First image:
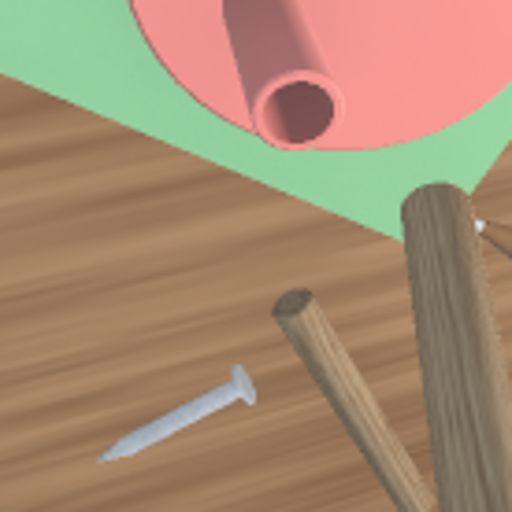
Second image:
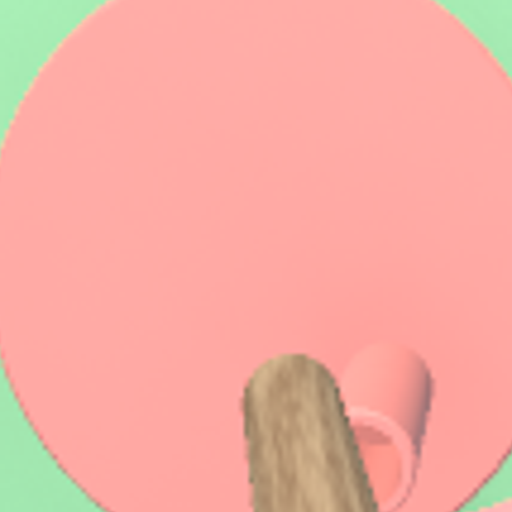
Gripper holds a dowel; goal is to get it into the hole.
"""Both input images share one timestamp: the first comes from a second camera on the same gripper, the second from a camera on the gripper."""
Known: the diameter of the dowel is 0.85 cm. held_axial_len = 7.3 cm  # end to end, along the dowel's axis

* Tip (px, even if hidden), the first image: [435, 207]
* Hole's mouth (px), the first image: [298, 113]
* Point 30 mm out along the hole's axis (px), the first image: [343, 238]
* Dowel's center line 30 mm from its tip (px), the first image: [471, 412]
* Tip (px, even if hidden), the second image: [291, 402]
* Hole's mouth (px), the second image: [358, 468]
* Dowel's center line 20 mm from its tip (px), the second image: [308, 482]
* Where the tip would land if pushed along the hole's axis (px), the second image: [323, 350]
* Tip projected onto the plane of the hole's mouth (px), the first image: [390, 119]
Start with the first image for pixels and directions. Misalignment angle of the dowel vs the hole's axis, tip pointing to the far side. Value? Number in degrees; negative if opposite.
-5
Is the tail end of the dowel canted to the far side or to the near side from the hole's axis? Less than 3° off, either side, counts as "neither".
Far side
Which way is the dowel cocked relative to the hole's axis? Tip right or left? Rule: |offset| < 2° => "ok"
Right
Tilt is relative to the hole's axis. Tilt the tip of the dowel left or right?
Left
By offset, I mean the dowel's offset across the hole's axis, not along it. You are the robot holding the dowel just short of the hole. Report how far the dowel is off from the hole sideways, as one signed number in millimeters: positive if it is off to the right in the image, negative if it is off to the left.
+10.8 mm
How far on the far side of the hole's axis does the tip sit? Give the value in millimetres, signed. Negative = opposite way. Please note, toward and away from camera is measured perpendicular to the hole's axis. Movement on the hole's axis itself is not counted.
6.3
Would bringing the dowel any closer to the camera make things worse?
No
